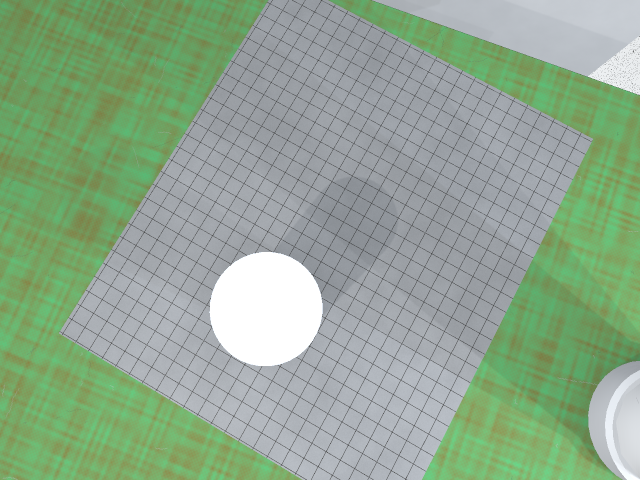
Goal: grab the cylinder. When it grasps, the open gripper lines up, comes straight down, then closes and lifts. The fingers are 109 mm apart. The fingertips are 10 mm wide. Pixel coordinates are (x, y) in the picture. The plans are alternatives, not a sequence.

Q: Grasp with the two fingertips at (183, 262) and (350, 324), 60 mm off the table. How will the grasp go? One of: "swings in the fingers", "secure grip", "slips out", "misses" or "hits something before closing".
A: secure grip

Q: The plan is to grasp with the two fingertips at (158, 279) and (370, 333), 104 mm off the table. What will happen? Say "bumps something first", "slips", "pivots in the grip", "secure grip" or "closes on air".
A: closes on air

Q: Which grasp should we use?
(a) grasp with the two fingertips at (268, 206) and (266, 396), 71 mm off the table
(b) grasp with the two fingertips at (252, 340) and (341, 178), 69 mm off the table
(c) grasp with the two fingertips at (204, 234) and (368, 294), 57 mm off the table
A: (a)

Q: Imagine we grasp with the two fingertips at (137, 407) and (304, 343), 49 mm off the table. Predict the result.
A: A finger hits the cylinder on the way in.

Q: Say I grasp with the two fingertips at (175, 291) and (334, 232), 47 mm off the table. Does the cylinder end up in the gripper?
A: No.

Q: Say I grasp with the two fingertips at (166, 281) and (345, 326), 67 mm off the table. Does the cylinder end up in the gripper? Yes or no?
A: Yes

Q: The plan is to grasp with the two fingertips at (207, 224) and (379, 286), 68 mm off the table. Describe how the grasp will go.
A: It slips out as the fingers close.

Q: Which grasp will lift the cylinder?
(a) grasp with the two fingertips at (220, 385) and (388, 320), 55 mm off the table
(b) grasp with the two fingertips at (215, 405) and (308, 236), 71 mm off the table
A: (b)

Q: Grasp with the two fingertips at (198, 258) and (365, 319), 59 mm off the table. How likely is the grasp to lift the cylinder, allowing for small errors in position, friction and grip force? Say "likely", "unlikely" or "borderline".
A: likely
